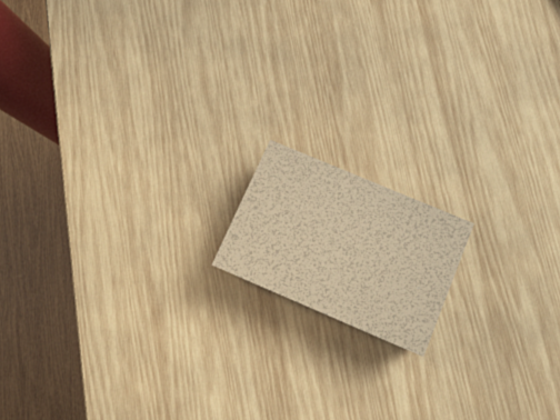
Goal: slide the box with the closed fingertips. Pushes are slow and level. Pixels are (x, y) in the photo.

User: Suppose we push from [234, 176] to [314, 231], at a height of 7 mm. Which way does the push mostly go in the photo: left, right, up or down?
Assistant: right

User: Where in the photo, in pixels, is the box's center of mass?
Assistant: [342, 248]

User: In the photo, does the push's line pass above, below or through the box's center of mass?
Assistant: Through it

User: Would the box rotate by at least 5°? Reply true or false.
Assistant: false
